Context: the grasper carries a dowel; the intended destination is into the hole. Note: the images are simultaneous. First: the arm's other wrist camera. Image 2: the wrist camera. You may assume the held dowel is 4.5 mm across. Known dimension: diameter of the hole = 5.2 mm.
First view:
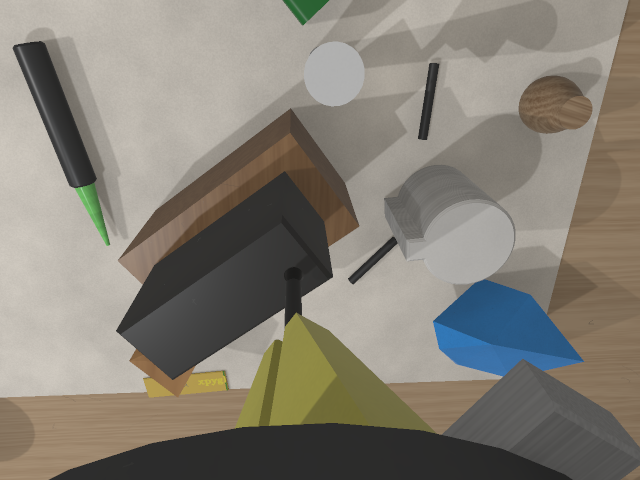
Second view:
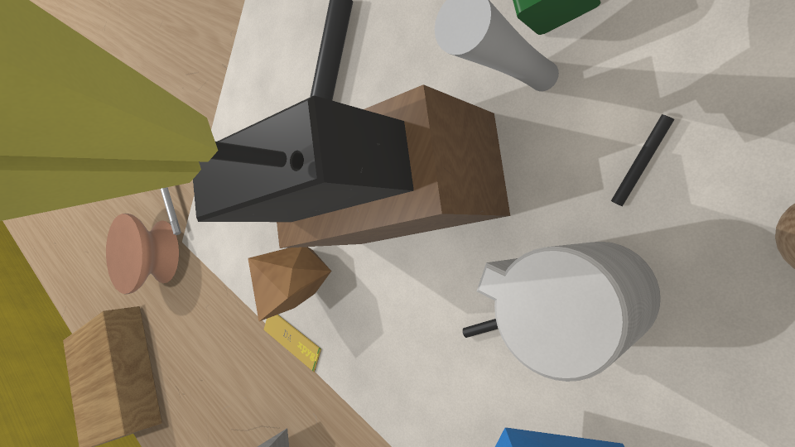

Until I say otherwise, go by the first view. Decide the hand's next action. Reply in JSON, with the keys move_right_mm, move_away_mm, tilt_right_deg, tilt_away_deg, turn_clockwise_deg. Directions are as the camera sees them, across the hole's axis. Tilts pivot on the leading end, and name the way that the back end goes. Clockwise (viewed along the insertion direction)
{"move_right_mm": 0.2, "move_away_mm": -0.3, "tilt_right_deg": 0, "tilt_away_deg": 0, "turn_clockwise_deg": 0}
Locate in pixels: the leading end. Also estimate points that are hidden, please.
(293, 285)
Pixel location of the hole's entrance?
(294, 275)
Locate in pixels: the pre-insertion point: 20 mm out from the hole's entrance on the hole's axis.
(294, 313)
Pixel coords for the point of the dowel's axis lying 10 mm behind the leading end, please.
(293, 304)
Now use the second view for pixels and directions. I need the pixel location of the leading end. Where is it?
(281, 159)
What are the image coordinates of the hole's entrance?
(296, 160)
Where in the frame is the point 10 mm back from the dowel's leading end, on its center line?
(251, 155)
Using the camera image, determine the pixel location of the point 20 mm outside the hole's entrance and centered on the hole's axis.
(236, 152)
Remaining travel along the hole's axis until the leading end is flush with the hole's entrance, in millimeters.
5 mm
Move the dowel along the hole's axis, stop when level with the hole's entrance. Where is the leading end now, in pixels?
(296, 161)
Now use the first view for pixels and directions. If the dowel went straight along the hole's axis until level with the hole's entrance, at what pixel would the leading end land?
(293, 276)
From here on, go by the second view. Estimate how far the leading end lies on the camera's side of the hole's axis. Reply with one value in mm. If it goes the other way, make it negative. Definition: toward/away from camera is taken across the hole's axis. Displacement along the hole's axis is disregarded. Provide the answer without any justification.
0
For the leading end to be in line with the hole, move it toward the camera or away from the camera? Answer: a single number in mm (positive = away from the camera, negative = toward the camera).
0
